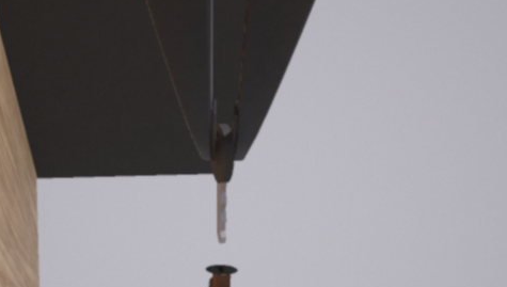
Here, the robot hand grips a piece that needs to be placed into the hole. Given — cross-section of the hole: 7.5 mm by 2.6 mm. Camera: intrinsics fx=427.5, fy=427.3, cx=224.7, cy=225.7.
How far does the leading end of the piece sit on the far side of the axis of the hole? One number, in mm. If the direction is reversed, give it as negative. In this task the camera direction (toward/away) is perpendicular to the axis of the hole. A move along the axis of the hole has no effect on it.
2.0
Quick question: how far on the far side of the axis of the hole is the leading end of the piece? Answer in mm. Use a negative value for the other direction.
2.0
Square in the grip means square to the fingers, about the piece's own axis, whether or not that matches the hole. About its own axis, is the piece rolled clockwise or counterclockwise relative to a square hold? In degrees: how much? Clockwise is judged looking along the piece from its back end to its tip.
Unclear from this view: probably between 8° counterclockwise and 36° counterclockwise. A closer look or another angle would help.
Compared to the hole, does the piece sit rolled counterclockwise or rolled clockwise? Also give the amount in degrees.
Unclear from this view: somewhere between 2° clockwise and 27° counterclockwise. I'd look again from closer, or from another side.
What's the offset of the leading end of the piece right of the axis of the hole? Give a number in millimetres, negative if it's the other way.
-0.4
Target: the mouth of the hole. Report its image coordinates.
[221, 269]
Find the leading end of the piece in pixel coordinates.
[221, 242]
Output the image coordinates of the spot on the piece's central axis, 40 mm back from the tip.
[221, 140]
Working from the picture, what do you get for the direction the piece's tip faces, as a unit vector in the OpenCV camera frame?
[0.00, 0.97, 0.24]
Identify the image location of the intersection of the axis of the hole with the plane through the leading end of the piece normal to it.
[222, 244]
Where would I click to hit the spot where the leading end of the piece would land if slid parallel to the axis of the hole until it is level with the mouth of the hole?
[220, 268]
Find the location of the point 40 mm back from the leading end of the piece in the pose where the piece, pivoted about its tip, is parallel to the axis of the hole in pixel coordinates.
[226, 140]
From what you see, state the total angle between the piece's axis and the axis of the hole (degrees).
3°
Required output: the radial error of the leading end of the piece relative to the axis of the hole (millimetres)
2.0 mm
